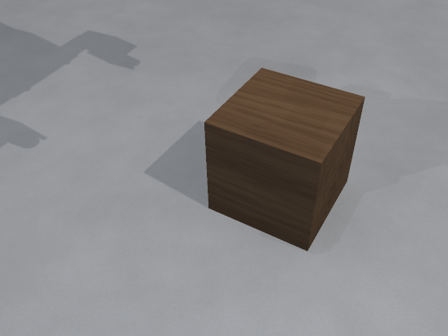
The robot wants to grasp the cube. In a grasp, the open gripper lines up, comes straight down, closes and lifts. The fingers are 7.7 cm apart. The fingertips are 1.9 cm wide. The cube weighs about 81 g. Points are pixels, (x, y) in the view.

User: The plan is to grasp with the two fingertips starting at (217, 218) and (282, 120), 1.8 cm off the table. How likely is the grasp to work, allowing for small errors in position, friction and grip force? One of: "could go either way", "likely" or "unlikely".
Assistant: likely
